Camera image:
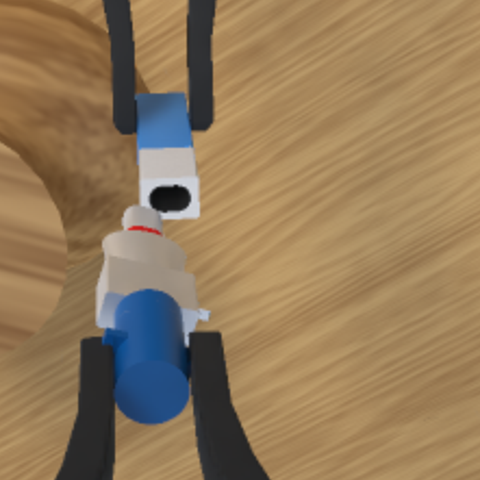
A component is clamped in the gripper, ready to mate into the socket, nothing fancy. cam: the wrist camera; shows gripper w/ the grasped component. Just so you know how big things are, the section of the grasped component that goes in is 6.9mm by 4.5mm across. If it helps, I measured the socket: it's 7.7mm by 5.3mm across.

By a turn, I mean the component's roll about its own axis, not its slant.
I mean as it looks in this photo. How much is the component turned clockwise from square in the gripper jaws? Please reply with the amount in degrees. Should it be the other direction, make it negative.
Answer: 17
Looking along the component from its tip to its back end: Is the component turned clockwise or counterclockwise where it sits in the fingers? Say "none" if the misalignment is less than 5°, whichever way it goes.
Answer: counterclockwise
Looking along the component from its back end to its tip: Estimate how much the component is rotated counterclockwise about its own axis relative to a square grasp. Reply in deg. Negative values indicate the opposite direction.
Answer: -17
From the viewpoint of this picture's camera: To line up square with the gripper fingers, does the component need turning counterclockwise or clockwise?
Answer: counterclockwise
